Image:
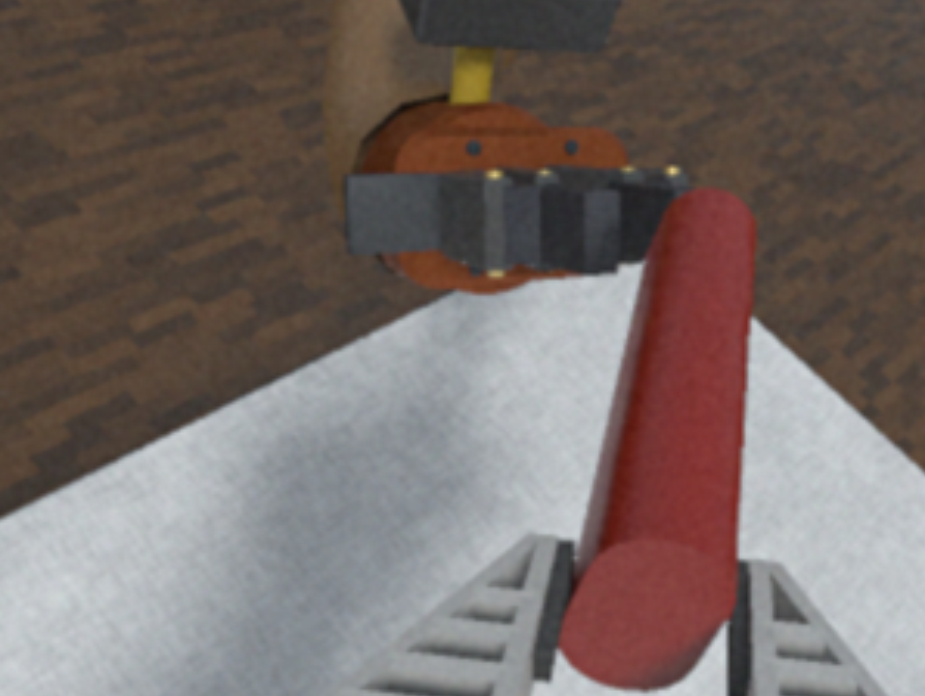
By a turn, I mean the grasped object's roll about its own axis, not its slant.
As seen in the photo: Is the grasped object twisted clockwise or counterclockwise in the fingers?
Clockwise
